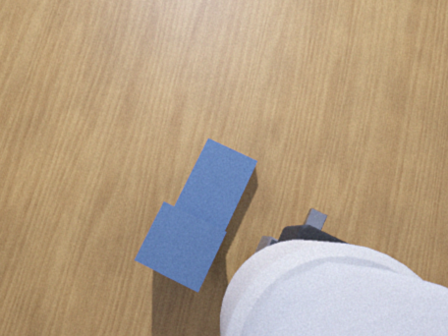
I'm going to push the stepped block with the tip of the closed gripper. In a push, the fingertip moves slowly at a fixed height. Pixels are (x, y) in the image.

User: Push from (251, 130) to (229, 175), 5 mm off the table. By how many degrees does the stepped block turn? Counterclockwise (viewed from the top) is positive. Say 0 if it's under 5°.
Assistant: 0
